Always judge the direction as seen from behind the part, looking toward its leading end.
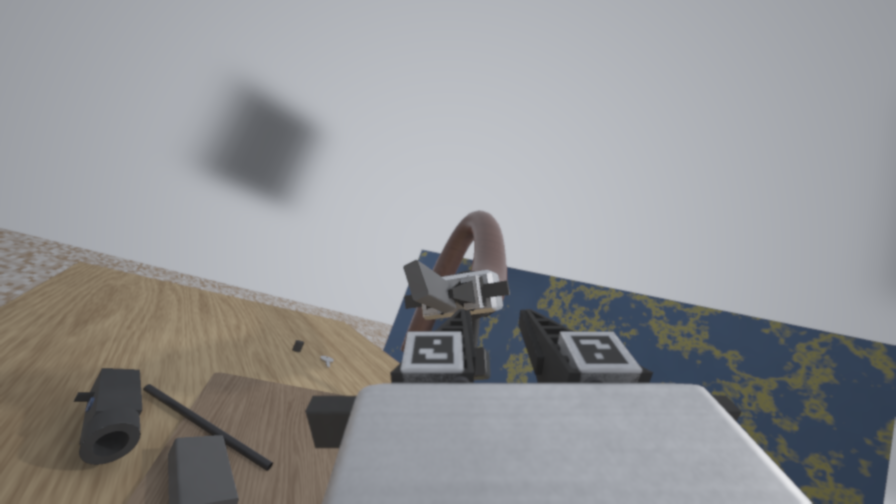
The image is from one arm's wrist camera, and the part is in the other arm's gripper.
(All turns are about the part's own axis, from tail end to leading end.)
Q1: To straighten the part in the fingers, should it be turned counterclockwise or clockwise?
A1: Counterclockwise
